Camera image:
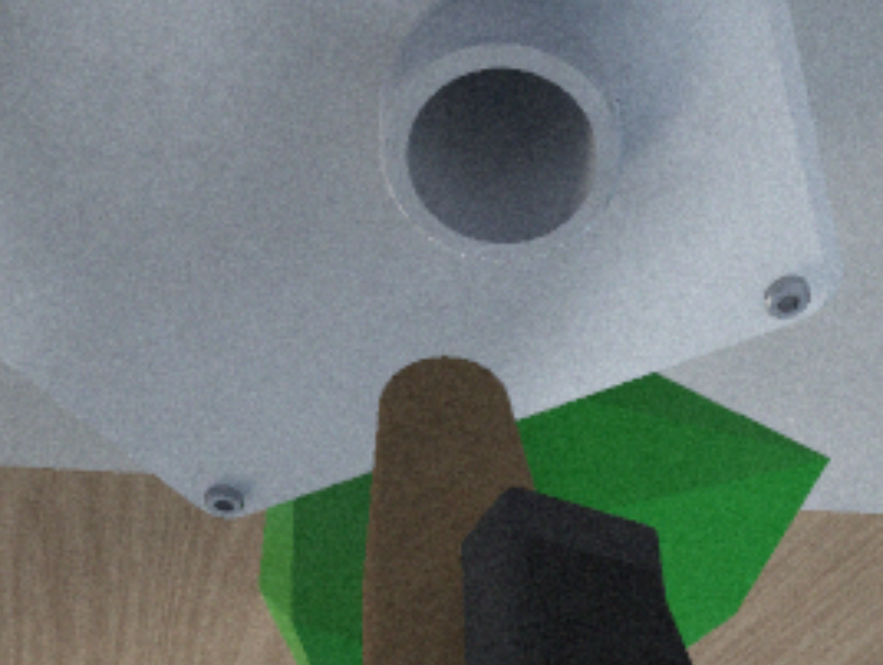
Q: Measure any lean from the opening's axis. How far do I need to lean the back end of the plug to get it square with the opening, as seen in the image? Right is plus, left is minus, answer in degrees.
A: -3°
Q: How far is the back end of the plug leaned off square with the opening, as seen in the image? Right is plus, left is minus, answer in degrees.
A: 3°
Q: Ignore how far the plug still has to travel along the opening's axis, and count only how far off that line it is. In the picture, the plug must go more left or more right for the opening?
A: More right
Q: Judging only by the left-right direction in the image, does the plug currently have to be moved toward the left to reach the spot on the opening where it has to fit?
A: No
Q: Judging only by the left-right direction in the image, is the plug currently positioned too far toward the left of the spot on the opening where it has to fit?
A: Yes
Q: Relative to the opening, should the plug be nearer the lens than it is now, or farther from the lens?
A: Nearer
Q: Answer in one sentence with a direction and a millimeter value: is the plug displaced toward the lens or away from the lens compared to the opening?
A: It is displaced 12.5 mm away from the lens.
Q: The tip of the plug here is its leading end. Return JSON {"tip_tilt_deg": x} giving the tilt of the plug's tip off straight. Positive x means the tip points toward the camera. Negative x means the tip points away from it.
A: {"tip_tilt_deg": -7}
